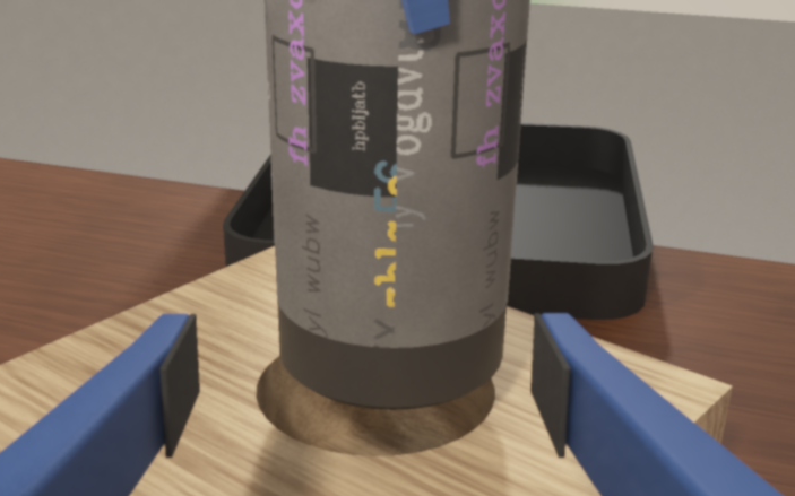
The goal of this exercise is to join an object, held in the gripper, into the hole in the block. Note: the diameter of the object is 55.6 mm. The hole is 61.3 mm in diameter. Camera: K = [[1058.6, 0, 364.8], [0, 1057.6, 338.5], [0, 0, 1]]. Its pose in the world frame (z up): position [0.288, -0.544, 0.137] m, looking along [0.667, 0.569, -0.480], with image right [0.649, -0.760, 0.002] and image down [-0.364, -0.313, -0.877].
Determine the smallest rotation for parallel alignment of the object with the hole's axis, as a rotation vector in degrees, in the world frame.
[0, 0, 0]
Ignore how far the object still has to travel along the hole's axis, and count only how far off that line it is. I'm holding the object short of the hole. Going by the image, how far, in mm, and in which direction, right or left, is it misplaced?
4 mm, right
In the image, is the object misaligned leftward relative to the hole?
No
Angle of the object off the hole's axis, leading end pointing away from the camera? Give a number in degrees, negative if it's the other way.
0
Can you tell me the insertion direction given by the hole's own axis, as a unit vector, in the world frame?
[0.00, 0.00, -1.00]
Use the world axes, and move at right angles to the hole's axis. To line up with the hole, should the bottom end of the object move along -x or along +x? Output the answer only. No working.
-x
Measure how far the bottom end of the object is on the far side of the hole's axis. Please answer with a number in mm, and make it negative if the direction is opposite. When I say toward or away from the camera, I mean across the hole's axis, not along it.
-2
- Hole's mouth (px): [375, 387]
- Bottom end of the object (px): [390, 354]
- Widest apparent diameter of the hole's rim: 239 px
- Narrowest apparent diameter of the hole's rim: 125 px
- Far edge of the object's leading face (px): [390, 307]
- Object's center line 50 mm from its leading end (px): [393, 162]
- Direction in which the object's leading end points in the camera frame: [0.00, 0.88, 0.48]
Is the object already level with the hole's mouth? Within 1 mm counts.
No
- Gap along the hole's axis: 11 mm
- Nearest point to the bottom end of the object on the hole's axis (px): [375, 349]
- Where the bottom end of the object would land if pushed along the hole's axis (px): [390, 391]
